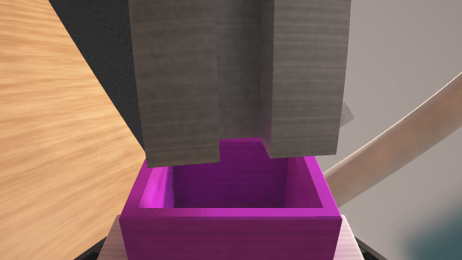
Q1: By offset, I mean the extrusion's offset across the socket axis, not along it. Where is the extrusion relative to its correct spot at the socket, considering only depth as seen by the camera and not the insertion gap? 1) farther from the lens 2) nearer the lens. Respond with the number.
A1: 2
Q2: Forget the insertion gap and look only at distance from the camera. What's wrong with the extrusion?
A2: Too close to the camera.
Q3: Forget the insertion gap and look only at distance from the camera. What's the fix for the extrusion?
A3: Move it away from the camera.
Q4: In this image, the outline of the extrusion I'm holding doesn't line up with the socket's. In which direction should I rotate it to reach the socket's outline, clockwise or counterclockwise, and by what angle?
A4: Clockwise, 7°.
